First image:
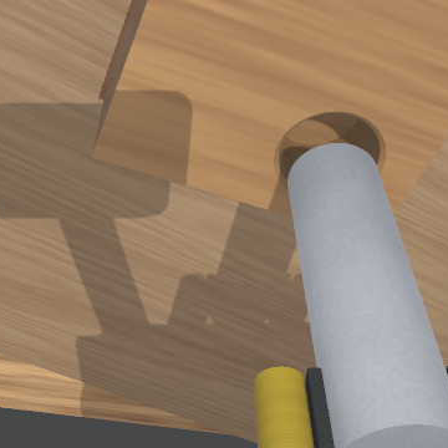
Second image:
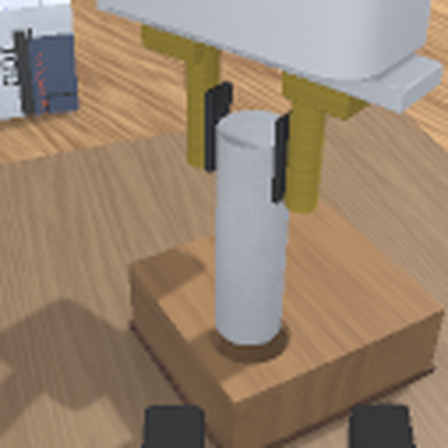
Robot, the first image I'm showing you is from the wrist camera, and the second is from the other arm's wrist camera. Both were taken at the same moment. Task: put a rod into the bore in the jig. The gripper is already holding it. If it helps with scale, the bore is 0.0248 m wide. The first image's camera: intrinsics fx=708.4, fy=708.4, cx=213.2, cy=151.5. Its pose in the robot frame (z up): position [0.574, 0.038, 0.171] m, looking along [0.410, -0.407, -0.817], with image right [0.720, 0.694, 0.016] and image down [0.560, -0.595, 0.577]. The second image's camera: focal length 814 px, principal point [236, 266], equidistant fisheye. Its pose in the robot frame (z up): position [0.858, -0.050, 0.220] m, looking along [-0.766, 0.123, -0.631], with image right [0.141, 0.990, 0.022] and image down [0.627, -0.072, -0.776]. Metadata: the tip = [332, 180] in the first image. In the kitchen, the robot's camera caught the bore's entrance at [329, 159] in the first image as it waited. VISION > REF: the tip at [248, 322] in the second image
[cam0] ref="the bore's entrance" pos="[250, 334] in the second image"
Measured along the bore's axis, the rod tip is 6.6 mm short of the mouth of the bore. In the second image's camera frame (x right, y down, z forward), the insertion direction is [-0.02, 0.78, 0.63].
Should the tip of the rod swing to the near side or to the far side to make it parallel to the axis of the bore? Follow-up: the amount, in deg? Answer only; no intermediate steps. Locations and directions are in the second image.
Near side, 0.1°
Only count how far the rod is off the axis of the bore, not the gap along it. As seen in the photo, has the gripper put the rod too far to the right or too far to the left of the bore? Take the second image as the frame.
It has put it too far to the left.
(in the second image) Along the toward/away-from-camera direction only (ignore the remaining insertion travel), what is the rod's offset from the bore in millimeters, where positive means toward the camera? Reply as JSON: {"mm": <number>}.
{"mm": 1.0}
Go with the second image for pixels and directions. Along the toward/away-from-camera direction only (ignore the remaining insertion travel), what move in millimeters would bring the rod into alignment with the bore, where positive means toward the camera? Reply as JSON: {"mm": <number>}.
{"mm": -1.0}
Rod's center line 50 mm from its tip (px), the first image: [375, 351]
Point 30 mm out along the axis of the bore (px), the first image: [351, 243]
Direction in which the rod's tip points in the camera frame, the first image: [-0.01, -0.58, 0.81]
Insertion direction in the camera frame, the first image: [-0.02, -0.58, 0.82]
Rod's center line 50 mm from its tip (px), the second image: [253, 194]
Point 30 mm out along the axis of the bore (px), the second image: [253, 264]
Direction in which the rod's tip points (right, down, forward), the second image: [-0.02, 0.77, 0.63]
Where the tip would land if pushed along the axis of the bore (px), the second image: [247, 336]
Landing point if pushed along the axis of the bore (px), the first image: [328, 163]
